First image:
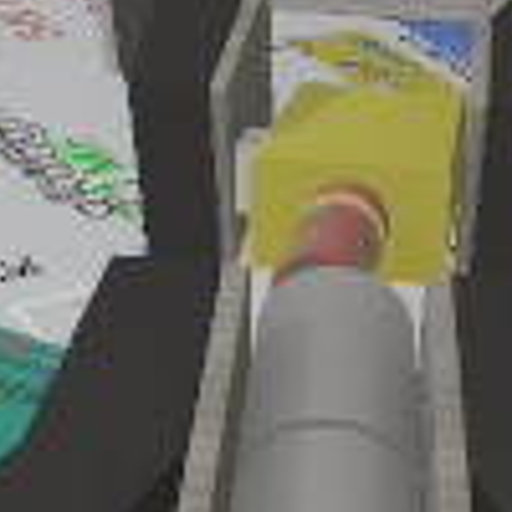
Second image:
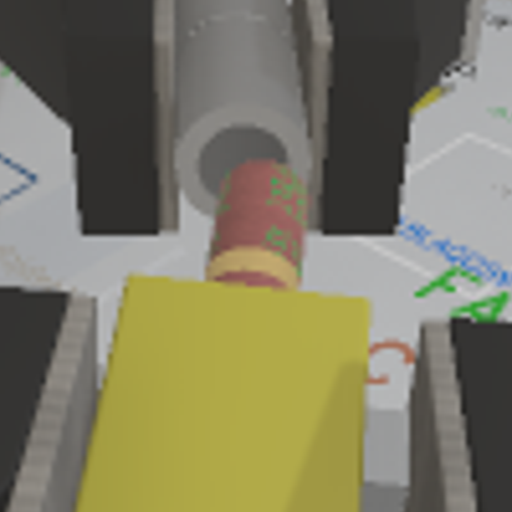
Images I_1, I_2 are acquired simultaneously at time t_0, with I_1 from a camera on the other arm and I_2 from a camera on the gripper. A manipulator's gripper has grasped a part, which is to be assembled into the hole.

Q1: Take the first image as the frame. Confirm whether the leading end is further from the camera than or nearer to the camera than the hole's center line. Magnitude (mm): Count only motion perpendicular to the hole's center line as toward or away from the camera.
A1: Nearer, 0.1 mm
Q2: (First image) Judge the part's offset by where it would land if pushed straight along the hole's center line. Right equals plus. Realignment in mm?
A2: 1.8 mm
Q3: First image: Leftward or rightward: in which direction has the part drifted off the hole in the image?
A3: Leftward
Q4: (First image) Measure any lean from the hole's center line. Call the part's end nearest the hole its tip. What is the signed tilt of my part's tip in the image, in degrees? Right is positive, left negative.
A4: -8°
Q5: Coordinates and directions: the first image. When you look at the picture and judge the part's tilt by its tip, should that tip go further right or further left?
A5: The tip should go further right.
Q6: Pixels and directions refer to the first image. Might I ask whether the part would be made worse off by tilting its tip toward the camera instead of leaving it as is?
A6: Yes
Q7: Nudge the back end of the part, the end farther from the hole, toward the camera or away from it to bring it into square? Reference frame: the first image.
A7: Toward the camera
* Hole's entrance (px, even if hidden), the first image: (334, 333)
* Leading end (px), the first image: (316, 296)
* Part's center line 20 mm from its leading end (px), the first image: (348, 217)
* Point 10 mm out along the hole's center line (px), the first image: (338, 271)
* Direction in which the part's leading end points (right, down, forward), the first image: [-0.14, 0.49, -0.86]
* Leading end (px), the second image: (264, 195)
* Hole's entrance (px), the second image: (243, 167)
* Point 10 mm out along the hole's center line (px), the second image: (247, 221)
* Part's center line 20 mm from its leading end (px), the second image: (244, 345)
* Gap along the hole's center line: 5.5 mm
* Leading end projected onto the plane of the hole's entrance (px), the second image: (261, 166)
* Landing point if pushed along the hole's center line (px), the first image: (313, 331)
